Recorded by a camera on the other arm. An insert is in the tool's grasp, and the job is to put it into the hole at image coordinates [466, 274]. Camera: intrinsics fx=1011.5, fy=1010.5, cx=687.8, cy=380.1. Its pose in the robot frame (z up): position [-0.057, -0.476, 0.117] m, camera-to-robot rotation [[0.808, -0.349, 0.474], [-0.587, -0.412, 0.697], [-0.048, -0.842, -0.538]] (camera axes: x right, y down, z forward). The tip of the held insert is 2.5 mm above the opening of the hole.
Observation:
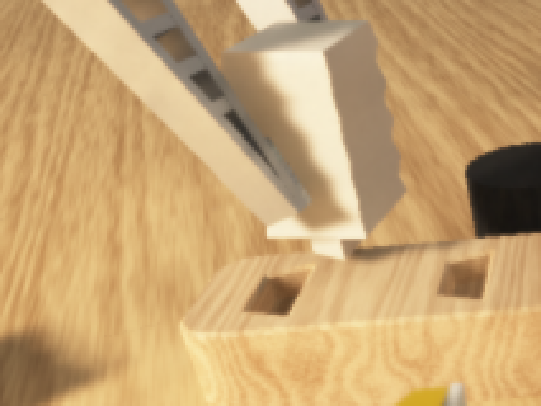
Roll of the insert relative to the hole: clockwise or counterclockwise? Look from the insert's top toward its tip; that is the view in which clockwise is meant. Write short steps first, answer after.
Across its tip, its midline runs from [329, 238] to [363, 239]
Matched to the hole, that would run from [328, 240] to [364, 237]
So it's rolled about 11° clockwise
Answer: clockwise

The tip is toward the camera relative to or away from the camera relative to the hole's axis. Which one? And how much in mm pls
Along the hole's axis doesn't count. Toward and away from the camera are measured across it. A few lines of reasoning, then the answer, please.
Tip at [346, 238], hole at [466, 274]
Gap along the axis ≈ 2.5 mm
Pushed straight in, it lands at [349, 248]
Its miss has a component of 45.9 px away from the camera
Scale that way ≈ 1.85 px/mm
Offset = 45.9 / 1.85 = 24.8 mm
Answer: 24.8 mm away

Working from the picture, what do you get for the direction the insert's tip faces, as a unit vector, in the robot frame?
[-0.01, 0.02, -1.00]

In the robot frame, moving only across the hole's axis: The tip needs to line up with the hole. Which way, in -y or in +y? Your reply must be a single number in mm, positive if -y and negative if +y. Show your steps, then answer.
Move right ≈ 23.5 mm, along [0.95, -0.30, 0.00]
Move away from the camera ≈ -24.8 mm, along [0.30, 0.95, 0.00]
y: 23.5 × -0.3 + -24.8 × 0.95 = -30.6 mm
Answer: 30.6

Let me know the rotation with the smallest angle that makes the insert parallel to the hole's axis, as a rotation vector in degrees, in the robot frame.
[-1, 0, 0]

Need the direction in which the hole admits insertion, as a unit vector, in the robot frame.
[0.00, 0.00, -1.00]

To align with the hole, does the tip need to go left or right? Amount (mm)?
23.5 mm right

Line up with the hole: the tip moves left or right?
right

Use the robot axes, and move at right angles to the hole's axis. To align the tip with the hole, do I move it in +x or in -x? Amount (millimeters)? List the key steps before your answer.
Move right ≈ 23.5 mm, along [0.95, -0.30, 0.00]
Move away from the camera ≈ -24.8 mm, along [0.30, 0.95, 0.00]
x: 23.5 × 0.95 + -24.8 × 0.3 = 14.9 mm
Answer: 14.9 mm +x
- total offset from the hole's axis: 34.1 mm
